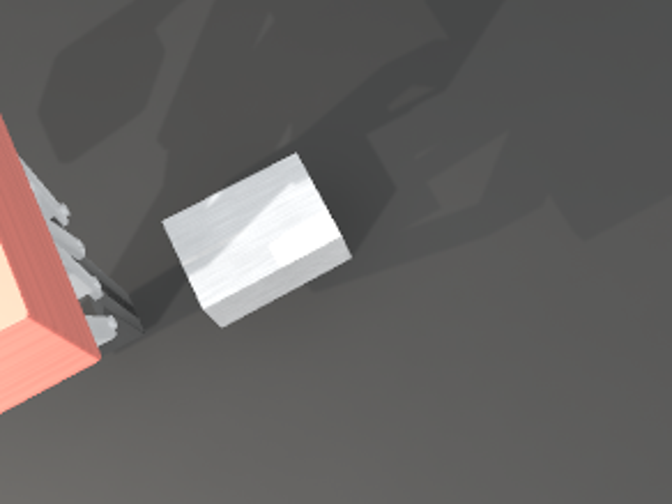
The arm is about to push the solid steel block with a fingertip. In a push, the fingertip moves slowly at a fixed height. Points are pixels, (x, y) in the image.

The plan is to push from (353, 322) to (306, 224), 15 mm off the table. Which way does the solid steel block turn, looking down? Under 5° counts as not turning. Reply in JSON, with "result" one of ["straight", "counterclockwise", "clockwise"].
{"result": "counterclockwise"}

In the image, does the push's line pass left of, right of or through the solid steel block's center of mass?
Right of it

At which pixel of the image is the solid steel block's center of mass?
(259, 240)

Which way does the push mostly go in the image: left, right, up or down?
up
